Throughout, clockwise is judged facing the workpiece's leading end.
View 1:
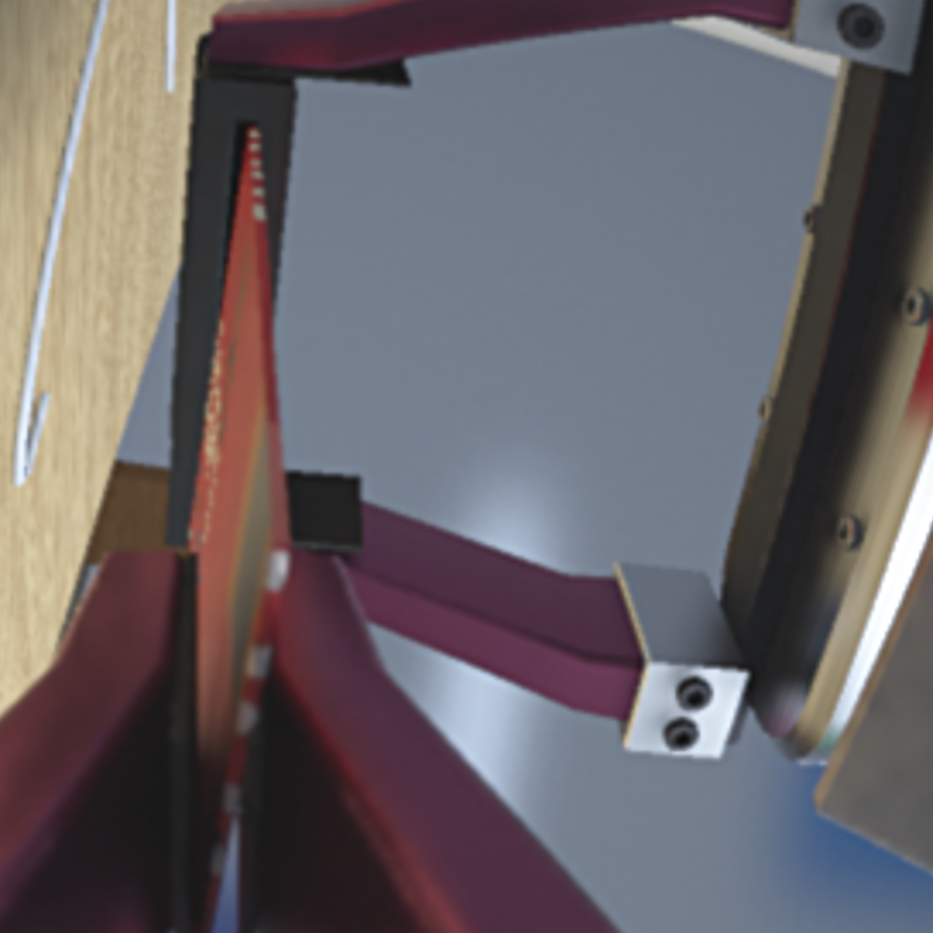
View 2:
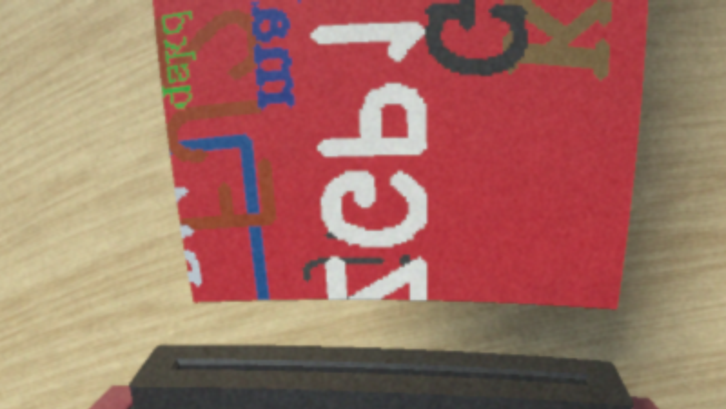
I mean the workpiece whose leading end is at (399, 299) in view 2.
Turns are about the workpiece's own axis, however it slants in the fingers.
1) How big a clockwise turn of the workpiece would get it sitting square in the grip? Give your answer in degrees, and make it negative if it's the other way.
+7
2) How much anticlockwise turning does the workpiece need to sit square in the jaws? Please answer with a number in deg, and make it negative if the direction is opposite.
-7
